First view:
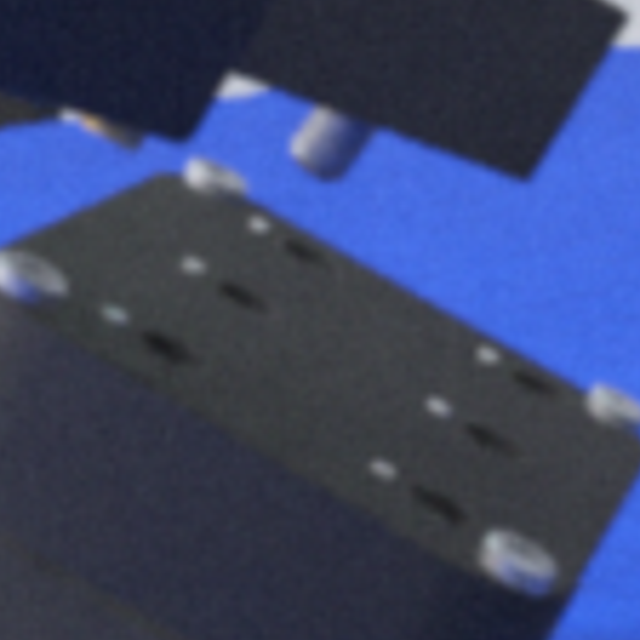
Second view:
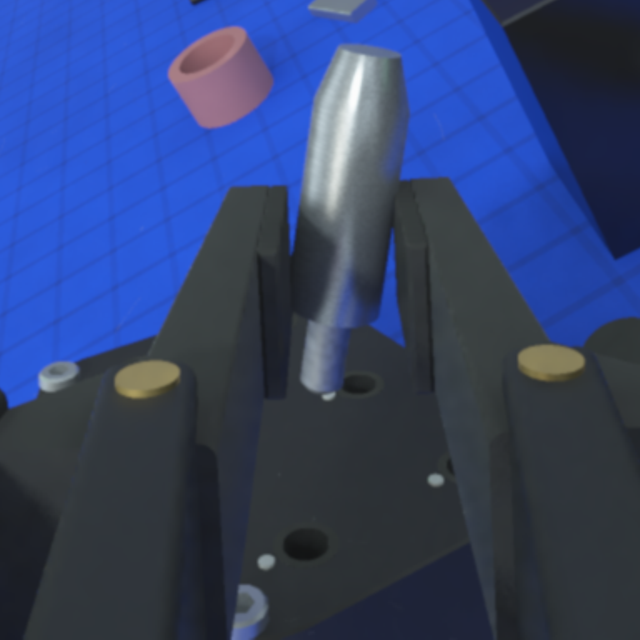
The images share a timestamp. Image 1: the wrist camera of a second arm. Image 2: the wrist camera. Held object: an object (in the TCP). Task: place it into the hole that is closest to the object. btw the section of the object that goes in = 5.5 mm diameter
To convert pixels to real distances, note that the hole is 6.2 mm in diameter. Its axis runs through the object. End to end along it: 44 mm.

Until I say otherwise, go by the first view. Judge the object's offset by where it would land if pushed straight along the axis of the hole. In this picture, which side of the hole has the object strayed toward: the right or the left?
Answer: It has strayed toward the right.
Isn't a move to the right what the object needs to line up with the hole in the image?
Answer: No
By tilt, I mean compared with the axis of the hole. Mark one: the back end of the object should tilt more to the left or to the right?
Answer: left
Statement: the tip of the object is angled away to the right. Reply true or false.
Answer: false
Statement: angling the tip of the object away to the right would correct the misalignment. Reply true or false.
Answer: true
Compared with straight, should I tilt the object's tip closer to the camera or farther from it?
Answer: Closer to the camera.
